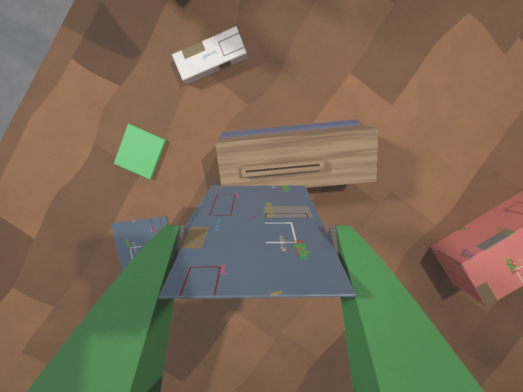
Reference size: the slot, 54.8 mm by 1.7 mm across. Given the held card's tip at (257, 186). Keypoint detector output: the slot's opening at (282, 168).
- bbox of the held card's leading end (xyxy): [212, 185, 302, 187]
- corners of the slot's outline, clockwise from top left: (246, 170), (318, 163), (318, 166), (246, 172)
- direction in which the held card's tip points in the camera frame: [-0.01, -0.38, 0.92]
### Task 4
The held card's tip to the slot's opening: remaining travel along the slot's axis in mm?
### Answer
Unclear when looking along the axis: roughly 31 to 52 mm. A side view would settle it.
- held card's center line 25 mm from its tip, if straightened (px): (256, 199)
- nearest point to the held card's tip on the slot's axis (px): (288, 184)
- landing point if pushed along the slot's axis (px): (258, 169)
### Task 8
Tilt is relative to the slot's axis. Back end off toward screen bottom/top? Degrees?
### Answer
Toward screen bottom, 5.5°
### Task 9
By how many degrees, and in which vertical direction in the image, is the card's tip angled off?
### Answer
5.5° up
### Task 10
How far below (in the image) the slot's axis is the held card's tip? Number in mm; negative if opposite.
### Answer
0.9
